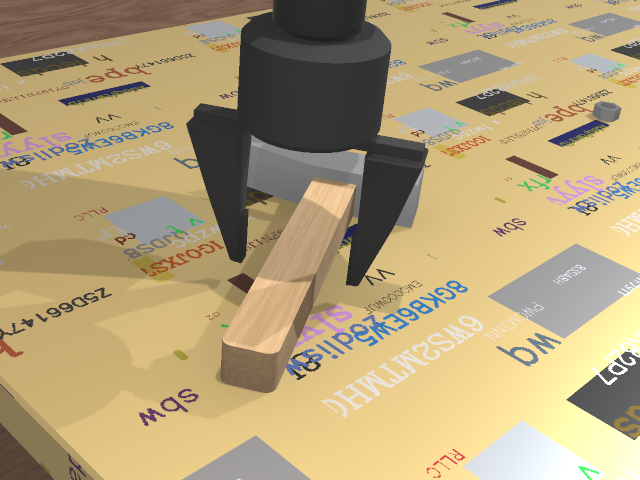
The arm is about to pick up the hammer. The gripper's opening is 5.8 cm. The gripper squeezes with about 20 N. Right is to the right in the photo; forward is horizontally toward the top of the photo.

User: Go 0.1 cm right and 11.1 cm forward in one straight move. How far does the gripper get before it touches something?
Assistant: About 6.6 cm
